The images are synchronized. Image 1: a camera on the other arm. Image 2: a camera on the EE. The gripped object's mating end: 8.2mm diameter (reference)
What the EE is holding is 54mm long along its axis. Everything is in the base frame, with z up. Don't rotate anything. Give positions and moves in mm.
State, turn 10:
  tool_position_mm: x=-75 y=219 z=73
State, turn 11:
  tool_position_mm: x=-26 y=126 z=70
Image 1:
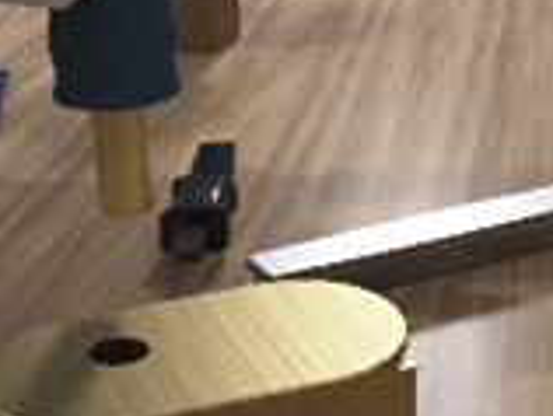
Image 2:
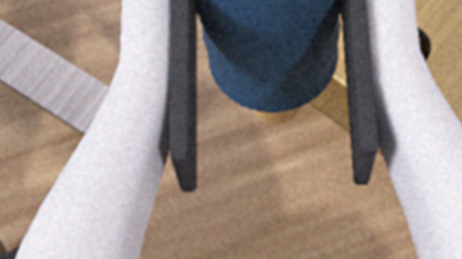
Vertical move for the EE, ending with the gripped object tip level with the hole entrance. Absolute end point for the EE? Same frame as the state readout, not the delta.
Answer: x=-26 y=126 z=60
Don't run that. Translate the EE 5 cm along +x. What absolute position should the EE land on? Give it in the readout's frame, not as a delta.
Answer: x=24 y=126 z=70
